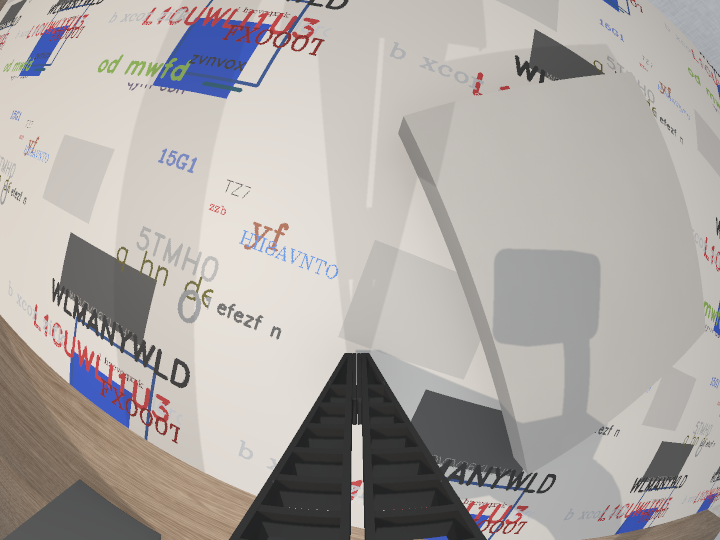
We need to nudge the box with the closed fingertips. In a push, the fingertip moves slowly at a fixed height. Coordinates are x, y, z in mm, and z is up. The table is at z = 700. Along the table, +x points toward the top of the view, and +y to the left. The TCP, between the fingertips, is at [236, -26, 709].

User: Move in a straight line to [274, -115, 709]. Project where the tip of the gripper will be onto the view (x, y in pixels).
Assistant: [518, 290]

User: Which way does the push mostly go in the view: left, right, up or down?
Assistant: right

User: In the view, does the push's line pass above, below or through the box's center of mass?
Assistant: Through it

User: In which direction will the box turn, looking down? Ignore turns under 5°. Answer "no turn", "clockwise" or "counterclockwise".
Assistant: no turn

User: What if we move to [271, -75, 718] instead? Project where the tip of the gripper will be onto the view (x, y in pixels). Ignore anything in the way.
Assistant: [457, 298]

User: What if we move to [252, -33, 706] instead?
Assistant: [370, 334]

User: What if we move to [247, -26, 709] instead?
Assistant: [356, 345]

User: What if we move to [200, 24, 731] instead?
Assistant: [257, 440]

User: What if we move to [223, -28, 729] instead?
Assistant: [361, 404]
